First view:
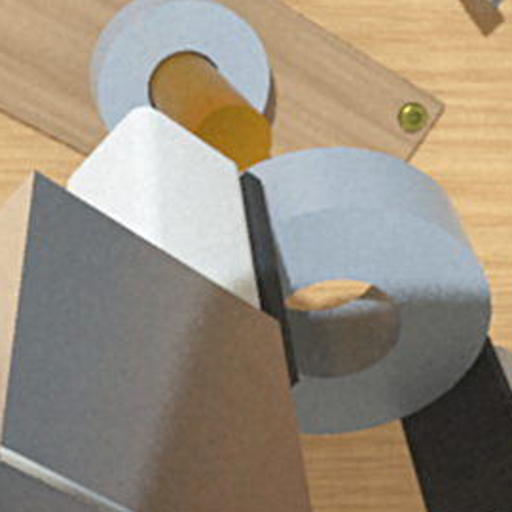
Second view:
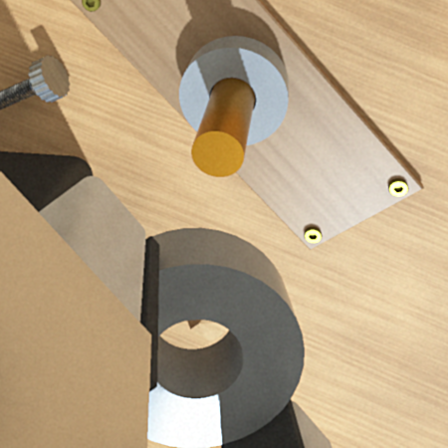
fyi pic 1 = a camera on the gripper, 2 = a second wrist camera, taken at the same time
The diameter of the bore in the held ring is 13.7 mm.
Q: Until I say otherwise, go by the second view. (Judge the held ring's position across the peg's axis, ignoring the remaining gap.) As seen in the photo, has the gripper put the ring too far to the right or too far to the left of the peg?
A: It has put it too far to the right.
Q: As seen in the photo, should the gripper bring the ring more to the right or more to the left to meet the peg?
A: It should bring it more to the left.
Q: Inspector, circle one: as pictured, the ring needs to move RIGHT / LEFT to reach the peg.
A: Left
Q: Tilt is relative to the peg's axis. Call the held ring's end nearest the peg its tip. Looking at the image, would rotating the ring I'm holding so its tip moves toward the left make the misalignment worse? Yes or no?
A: Yes
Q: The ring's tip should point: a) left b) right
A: b
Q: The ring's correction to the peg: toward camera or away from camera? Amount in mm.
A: Toward camera, 2.2 mm.
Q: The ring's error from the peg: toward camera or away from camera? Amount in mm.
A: Away from camera, 2.2 mm.
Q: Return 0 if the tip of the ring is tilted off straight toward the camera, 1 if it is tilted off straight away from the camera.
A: 1
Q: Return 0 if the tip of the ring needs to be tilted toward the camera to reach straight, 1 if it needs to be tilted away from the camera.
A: 0
